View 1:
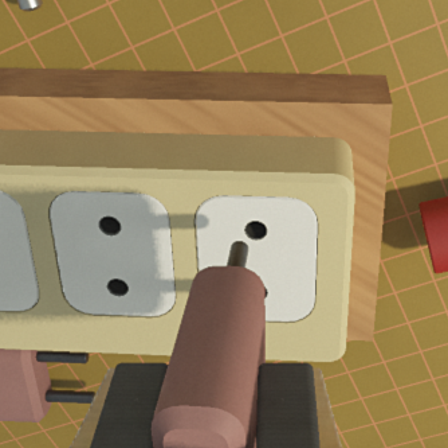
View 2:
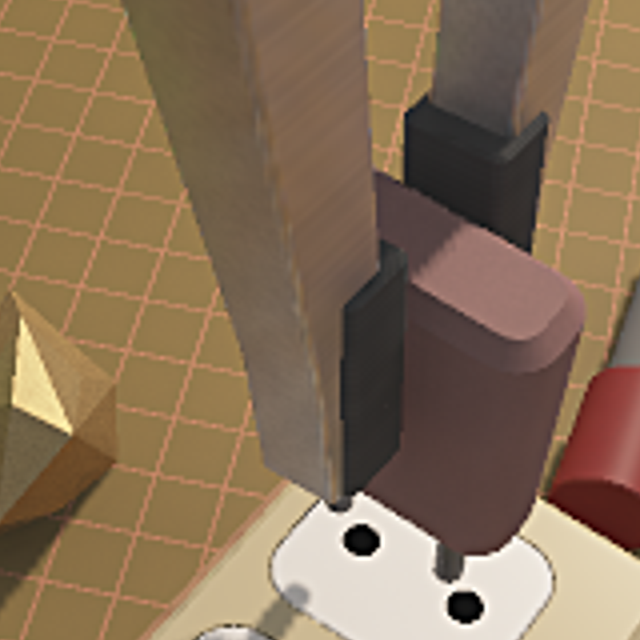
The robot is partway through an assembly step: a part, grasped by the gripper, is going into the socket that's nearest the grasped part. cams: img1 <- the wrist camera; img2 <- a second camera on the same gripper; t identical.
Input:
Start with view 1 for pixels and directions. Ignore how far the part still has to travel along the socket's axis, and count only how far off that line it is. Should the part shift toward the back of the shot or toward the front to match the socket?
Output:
Toward the back

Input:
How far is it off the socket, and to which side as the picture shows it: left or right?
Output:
3 mm to the left
